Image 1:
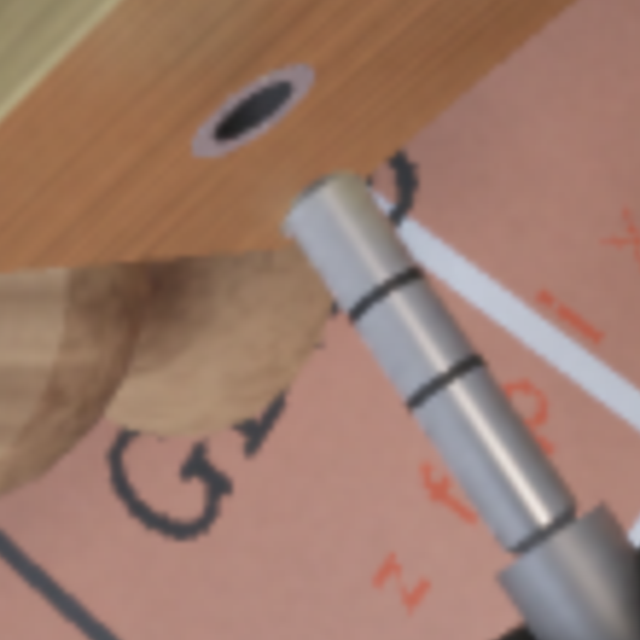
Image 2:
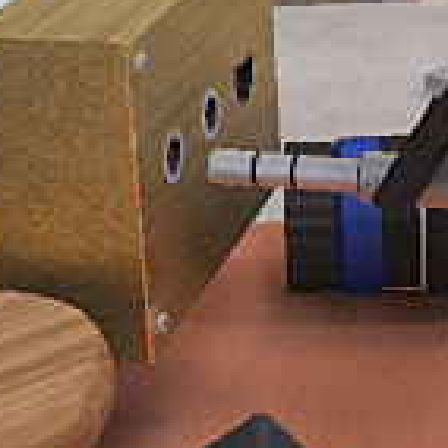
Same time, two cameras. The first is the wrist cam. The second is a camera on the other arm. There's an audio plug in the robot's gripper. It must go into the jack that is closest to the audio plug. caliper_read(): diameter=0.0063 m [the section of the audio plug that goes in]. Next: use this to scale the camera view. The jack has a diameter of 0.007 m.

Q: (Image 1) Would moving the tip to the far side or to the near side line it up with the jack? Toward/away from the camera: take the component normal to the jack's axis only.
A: near side
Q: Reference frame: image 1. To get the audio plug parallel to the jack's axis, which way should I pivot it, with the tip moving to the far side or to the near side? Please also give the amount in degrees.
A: 0°
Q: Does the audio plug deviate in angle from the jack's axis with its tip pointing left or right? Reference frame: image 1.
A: right
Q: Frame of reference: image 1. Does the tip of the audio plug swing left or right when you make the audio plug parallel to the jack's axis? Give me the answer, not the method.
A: left
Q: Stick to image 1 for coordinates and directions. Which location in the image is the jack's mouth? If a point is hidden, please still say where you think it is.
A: [253, 111]
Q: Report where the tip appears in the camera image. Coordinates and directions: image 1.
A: [316, 189]
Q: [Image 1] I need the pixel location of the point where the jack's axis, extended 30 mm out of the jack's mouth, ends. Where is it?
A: [493, 450]
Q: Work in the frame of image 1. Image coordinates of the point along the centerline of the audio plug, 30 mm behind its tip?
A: [549, 538]
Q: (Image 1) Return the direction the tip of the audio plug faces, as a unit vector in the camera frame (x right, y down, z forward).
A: [-0.56, -0.82, 0.10]
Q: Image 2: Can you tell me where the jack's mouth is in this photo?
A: [173, 155]
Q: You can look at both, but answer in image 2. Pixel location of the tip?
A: [210, 165]
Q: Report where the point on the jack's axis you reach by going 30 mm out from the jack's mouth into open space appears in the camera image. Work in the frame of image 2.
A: [328, 165]
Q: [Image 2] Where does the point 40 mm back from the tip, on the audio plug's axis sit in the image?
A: [419, 180]
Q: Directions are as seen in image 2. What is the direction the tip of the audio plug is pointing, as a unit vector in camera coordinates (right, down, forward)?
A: [-0.96, -0.06, 0.29]
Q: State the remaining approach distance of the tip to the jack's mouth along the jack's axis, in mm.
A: 7.2 mm
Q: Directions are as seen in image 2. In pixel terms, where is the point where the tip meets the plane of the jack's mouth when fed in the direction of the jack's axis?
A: [174, 163]
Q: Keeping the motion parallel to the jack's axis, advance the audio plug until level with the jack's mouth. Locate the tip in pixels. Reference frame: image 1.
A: [262, 112]
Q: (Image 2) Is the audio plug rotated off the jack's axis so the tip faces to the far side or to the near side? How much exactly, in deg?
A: far side, 2°
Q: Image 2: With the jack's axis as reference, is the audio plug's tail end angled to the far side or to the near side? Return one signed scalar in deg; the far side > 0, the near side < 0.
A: -2
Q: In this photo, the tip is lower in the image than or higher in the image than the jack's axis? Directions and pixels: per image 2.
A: lower
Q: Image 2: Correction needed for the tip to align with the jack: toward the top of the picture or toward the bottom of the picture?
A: up
